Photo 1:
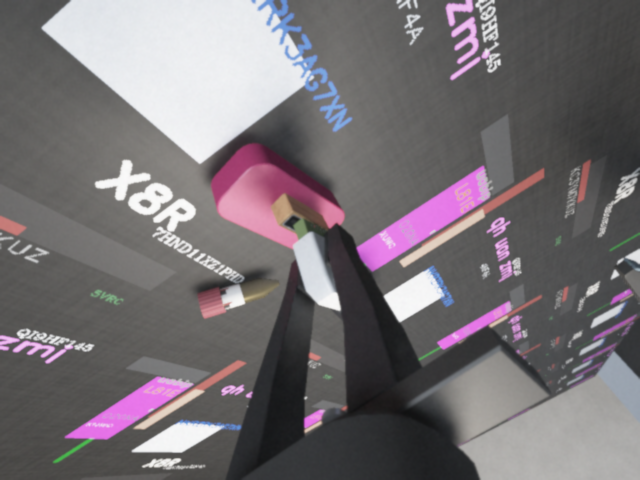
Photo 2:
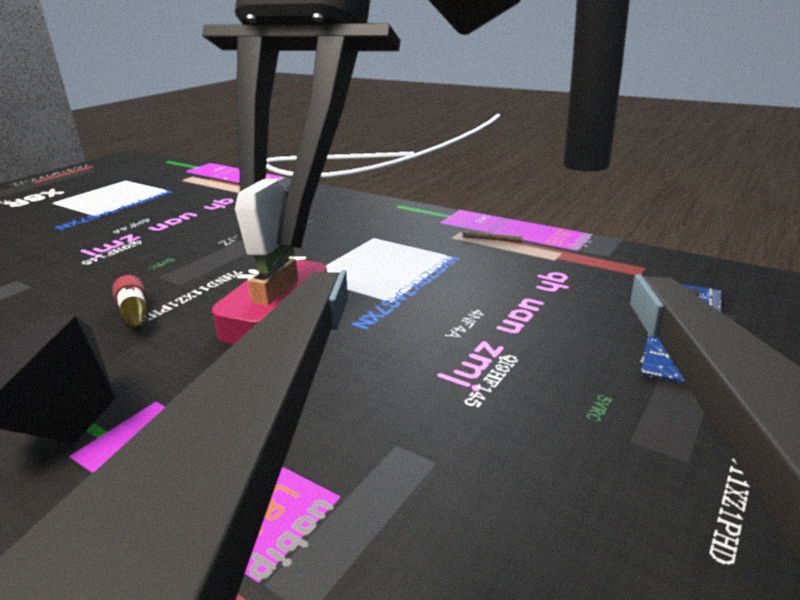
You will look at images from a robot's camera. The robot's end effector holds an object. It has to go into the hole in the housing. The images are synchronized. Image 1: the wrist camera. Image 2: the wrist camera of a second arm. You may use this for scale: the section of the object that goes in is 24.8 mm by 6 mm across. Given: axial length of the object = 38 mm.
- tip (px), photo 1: [315, 230]
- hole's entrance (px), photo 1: [306, 229]
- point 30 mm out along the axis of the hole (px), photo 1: [330, 279]
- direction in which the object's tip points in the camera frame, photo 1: [-0.28, -0.78, 0.56]
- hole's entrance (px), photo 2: [272, 268]
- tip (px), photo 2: [277, 263]
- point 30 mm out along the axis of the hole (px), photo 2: [263, 210]
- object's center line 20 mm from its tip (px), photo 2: [267, 223]
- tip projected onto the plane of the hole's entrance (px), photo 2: [278, 270]
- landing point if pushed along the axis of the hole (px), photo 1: [312, 224]

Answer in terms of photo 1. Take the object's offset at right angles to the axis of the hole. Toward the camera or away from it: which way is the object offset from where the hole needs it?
Toward

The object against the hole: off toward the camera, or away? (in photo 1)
toward the camera

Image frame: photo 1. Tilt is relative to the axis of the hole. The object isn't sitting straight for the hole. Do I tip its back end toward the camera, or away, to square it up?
Toward

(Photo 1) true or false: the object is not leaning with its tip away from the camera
true

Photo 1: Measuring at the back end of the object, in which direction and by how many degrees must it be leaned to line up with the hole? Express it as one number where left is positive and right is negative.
-5°

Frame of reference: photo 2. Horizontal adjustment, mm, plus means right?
-2.6 mm

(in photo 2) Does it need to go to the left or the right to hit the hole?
left
